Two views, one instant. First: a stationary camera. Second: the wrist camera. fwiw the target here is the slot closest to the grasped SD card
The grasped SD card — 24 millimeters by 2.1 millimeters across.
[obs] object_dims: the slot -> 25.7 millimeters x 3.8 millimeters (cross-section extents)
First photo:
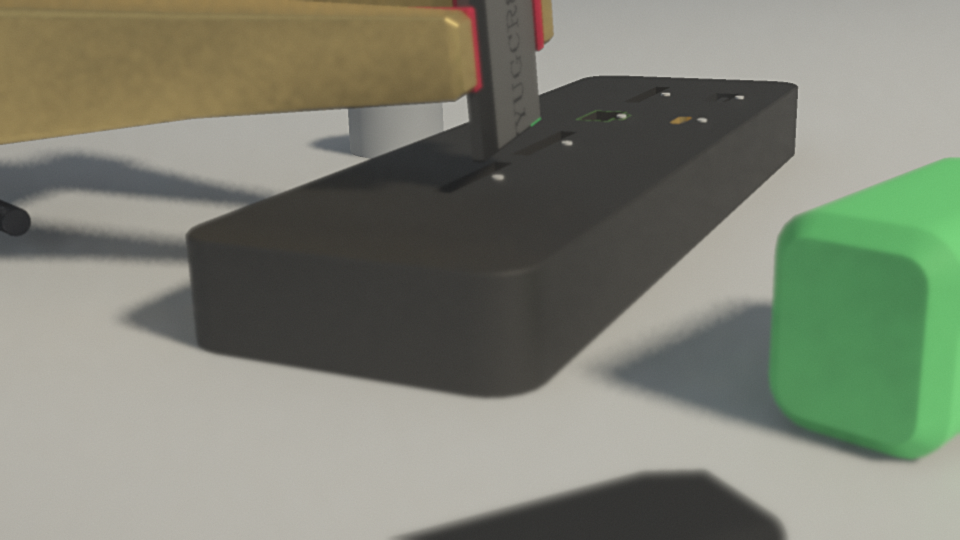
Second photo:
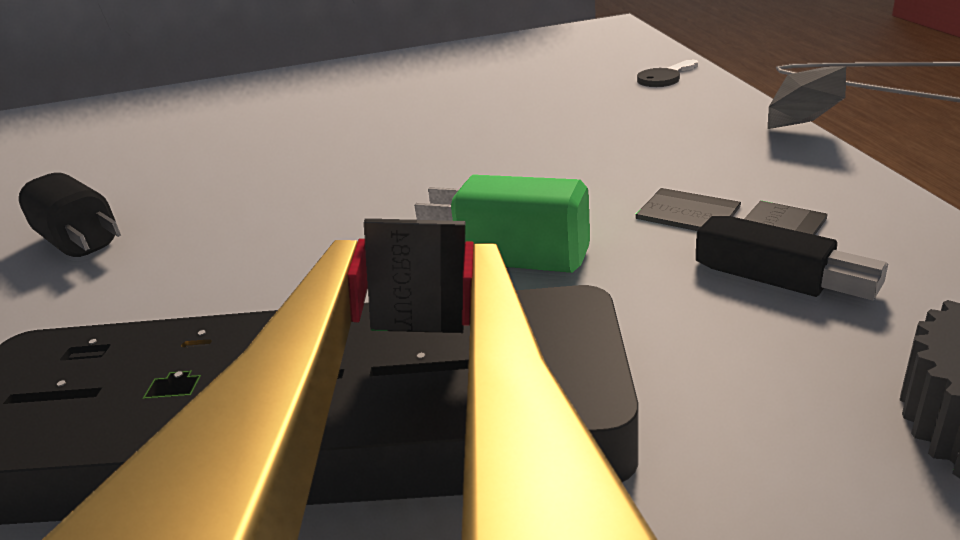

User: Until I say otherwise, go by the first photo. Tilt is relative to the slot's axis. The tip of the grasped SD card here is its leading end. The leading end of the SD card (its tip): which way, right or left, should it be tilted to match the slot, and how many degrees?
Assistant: Left, 4°

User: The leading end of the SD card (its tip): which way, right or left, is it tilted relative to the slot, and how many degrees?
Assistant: Right, 4°

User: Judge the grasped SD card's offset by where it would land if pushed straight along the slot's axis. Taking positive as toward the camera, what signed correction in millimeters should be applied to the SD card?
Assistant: -2.9 mm

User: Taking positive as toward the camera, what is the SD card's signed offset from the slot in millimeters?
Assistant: +2.9 mm

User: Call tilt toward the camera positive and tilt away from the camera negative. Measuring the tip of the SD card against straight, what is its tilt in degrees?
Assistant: -7°

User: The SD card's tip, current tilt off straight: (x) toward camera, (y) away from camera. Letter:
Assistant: y

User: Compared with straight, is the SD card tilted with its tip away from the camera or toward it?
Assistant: It's tilted with its tip away from the camera.

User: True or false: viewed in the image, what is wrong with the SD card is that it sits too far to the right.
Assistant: True

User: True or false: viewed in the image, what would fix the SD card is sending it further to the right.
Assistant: False
